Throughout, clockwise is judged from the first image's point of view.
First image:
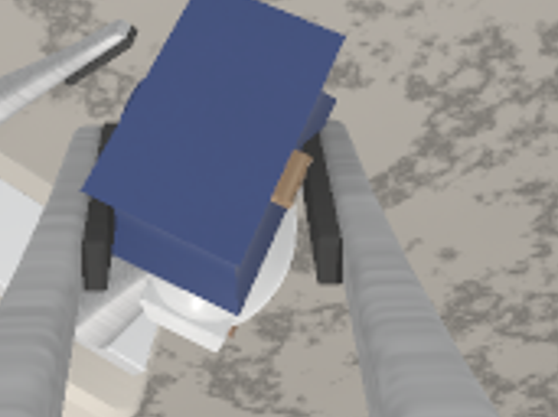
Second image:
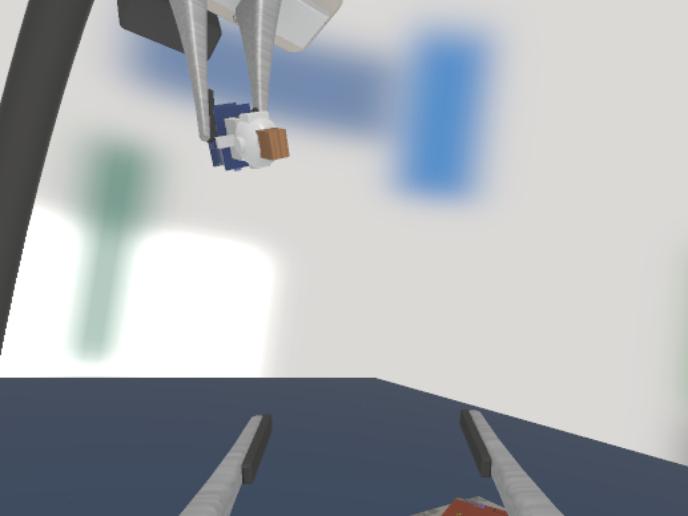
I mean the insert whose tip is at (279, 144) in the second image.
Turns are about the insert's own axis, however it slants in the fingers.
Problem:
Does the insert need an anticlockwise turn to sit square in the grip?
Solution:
yes

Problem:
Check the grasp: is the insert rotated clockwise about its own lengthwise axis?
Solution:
yes
